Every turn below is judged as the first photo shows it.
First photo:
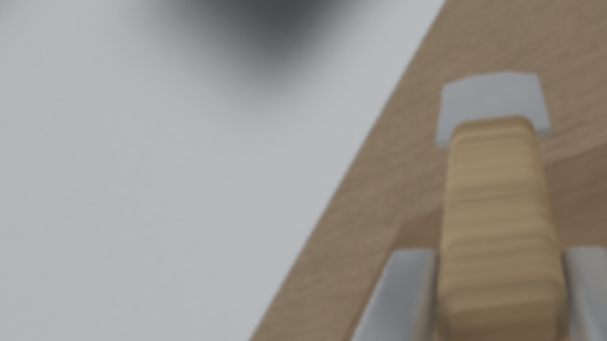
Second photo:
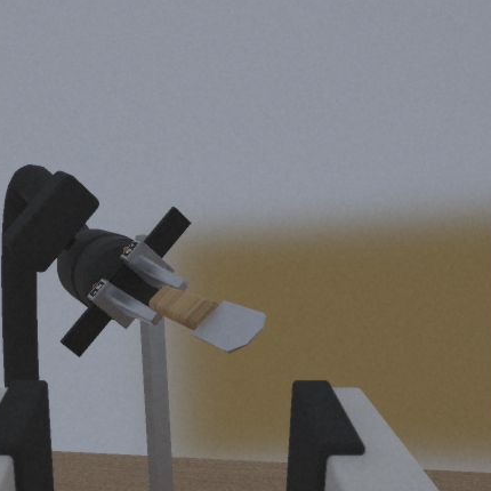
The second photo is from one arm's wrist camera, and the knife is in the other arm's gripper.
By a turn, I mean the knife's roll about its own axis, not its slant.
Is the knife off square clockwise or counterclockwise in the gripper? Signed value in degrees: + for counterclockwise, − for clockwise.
6
